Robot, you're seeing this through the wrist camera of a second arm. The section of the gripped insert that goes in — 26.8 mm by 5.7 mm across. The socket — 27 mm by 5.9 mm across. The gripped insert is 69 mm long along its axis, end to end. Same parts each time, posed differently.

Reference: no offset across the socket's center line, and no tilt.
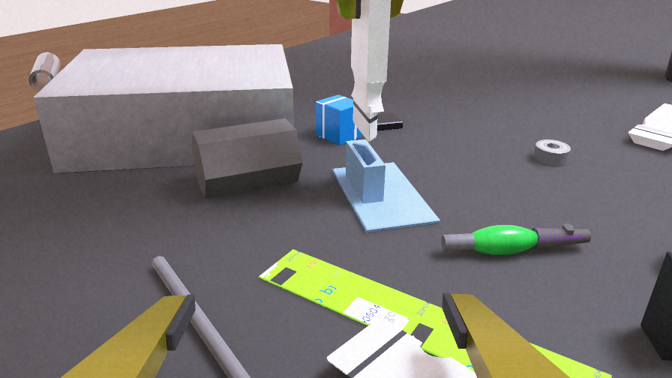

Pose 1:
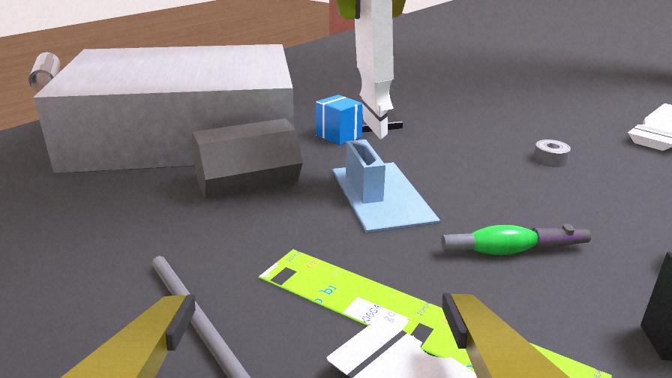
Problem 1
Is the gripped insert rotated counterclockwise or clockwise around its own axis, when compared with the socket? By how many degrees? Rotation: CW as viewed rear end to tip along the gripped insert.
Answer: counterclockwise, 1 deg

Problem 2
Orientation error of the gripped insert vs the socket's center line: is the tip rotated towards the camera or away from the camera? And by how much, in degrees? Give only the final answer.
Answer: away, 1 deg
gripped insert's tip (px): [376, 128]
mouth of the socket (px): [365, 152]
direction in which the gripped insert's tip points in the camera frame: [0.07, 0.87, 0.49]

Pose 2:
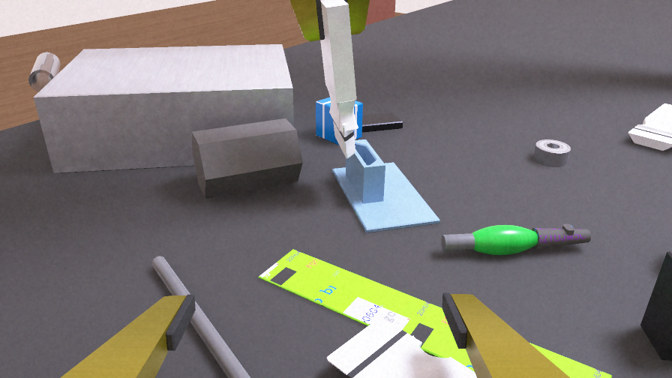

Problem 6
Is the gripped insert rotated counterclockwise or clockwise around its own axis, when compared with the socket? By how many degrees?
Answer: clockwise, 2 deg

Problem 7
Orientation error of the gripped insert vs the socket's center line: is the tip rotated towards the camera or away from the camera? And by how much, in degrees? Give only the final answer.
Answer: away, 3 deg
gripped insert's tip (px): [346, 146]
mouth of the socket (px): [365, 152]
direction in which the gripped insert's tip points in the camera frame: [0.10, 0.86, 0.51]

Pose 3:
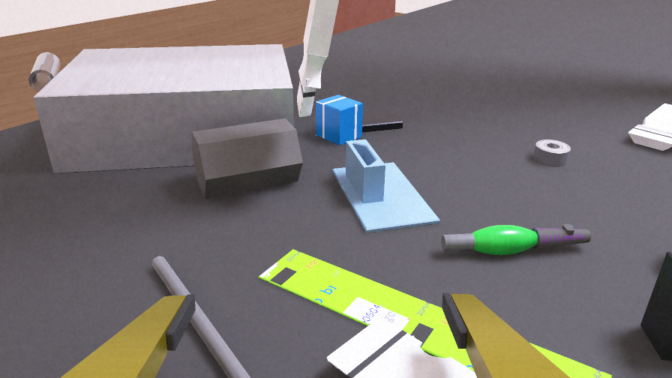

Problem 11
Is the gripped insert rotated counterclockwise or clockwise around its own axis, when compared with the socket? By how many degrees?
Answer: clockwise, 8 deg

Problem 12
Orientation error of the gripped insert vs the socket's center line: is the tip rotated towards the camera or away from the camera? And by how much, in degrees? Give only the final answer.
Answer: towards, 3 deg
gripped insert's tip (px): [303, 108]
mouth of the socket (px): [365, 152]
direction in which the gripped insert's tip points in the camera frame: [-0.20, 0.88, 0.42]

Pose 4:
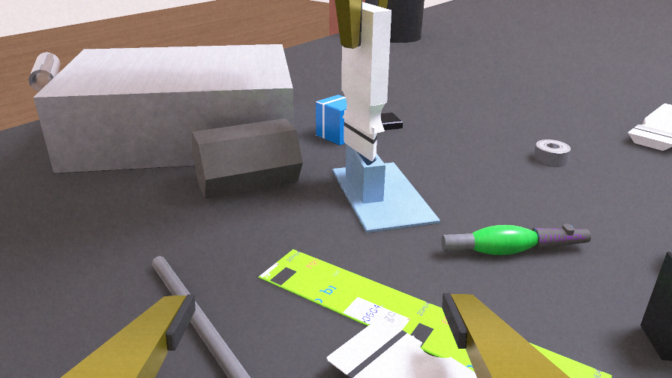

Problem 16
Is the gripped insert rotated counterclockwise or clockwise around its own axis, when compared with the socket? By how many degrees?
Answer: counterclockwise, 16 deg

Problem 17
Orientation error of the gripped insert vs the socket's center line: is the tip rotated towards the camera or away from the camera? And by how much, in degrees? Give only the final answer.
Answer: 0 deg
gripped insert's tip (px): [362, 150]
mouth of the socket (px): [365, 152]
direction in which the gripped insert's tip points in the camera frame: [0.00, 0.88, 0.48]

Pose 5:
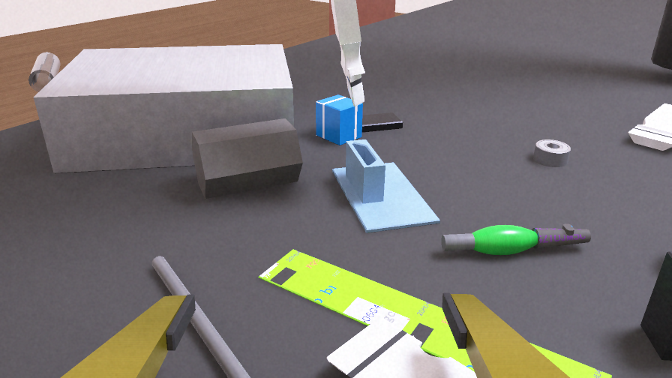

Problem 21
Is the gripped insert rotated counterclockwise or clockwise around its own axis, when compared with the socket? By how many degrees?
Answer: clockwise, 10 deg

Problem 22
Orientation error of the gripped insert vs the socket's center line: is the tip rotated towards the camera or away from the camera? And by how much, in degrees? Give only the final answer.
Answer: towards, 1 deg
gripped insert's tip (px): [356, 97]
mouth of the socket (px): [365, 152]
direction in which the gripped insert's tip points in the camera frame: [0.15, 0.88, 0.45]

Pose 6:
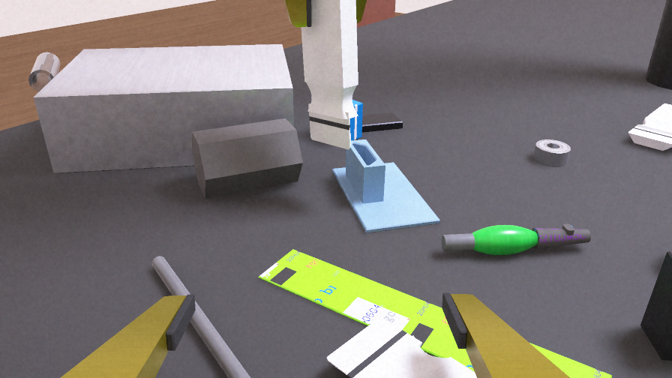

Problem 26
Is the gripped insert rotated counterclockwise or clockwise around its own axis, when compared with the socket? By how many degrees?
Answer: counterclockwise, 29 deg

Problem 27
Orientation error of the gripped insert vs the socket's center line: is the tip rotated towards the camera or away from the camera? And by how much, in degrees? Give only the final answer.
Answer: towards, 6 deg
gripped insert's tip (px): [333, 143]
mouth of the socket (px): [365, 152]
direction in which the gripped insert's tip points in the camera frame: [0.04, 0.93, 0.37]
